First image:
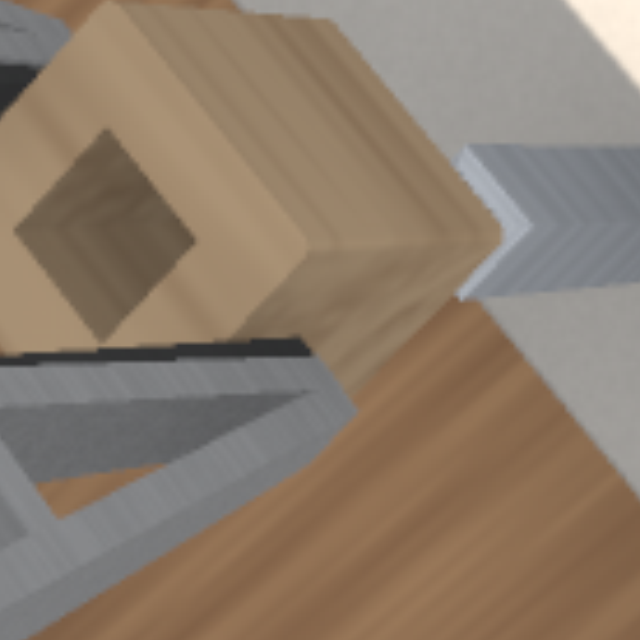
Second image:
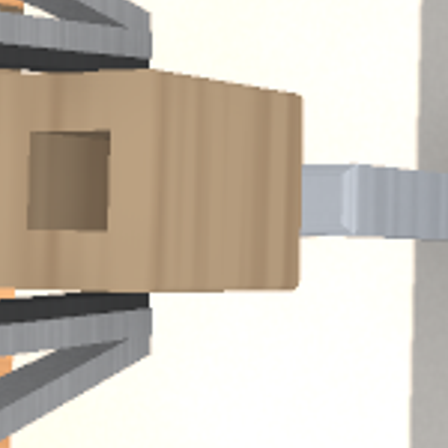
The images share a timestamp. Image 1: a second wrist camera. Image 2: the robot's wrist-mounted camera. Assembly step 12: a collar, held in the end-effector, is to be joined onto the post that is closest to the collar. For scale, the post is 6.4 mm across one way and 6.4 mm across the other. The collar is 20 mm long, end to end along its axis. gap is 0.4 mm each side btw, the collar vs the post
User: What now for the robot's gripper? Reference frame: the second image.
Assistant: It's lined up and straight, so guide it straight on.

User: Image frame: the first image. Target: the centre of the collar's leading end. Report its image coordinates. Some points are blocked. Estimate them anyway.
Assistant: x=322, y=225

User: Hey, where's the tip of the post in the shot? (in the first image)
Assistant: x=455, y=222

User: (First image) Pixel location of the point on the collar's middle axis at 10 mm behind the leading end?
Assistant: x=218, y=230

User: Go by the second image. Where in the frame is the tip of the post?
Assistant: x=319, y=198

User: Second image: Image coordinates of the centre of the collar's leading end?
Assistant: x=220, y=191

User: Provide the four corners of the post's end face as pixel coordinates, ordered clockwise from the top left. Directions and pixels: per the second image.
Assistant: x=299, y=174, x=342, y=174, x=341, y=224, x=298, y=223

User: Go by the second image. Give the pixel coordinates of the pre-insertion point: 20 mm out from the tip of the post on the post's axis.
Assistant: x=190, y=189

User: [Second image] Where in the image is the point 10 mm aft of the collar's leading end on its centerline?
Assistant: x=147, y=186

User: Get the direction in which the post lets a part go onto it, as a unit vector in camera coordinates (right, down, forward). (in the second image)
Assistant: [0.43, 0.05, 0.90]

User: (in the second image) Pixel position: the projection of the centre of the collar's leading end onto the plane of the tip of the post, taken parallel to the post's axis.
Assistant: x=317, y=198

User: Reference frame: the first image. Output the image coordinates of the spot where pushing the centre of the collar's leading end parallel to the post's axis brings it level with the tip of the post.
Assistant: x=458, y=219
